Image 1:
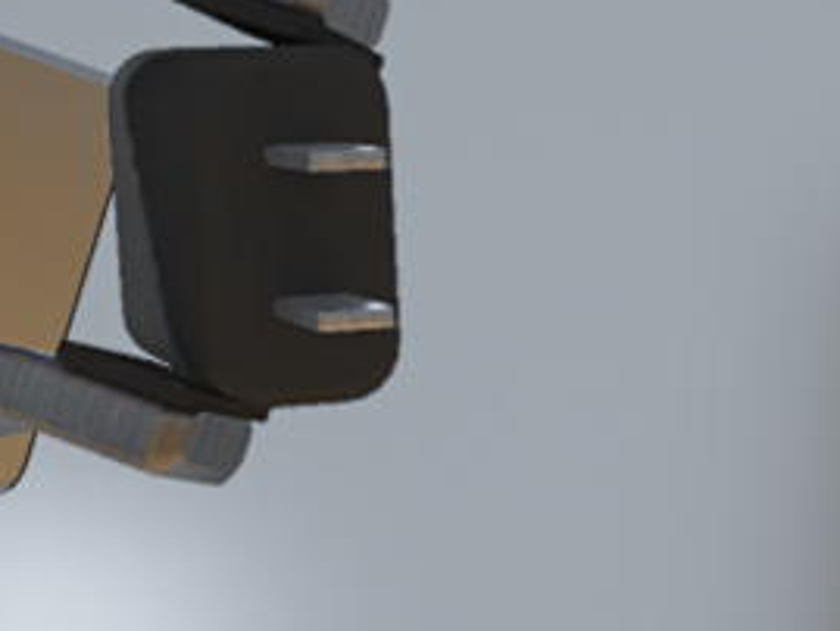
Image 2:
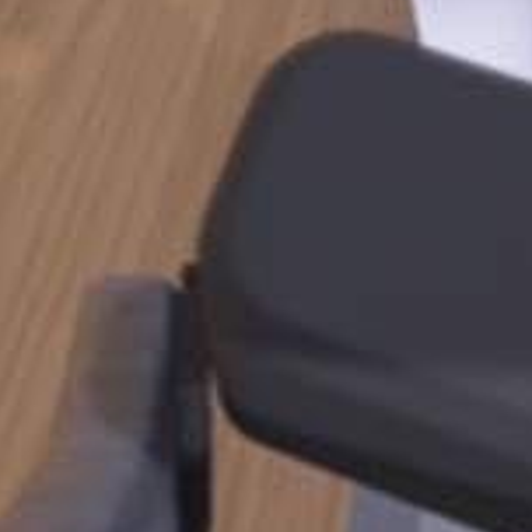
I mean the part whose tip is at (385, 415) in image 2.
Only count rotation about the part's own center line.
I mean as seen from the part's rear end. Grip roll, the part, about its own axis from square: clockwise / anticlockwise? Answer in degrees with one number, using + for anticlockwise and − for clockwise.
-21
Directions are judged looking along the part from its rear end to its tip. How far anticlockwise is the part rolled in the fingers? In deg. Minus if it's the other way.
-21
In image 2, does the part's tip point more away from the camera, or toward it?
away
